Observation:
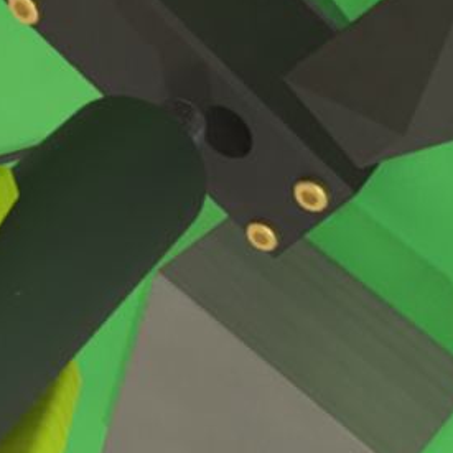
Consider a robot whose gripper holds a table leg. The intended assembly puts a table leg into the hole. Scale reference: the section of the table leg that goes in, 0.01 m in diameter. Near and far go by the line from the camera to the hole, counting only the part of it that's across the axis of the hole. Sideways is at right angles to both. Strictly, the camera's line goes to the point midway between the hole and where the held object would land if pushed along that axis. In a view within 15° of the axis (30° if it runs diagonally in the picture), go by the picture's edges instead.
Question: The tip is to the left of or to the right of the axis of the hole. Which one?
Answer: Left
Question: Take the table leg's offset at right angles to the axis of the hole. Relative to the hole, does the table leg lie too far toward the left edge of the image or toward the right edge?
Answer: It lies too far toward the left edge.
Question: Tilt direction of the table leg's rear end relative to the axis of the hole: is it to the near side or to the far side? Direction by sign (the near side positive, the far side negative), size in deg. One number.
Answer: 18
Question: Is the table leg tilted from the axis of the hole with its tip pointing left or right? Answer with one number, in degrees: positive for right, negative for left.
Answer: 0
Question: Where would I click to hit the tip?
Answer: (181, 122)
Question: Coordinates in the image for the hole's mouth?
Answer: (225, 132)
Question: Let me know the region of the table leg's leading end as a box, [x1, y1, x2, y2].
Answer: [156, 97, 206, 148]
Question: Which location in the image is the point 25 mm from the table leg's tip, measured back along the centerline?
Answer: (122, 181)
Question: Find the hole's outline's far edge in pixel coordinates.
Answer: (210, 146)
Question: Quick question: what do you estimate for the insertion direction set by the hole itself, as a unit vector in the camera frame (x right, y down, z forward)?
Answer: [0.48, -0.64, 0.61]
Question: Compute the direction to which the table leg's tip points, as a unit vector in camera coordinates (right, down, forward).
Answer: [0.29, -0.51, 0.81]
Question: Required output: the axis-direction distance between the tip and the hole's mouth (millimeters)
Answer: 5
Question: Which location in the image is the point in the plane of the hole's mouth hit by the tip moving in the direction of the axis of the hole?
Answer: (195, 108)
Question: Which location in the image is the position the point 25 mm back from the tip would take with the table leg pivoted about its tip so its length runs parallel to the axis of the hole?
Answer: (98, 205)
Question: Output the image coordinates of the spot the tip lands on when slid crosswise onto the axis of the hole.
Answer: (211, 146)
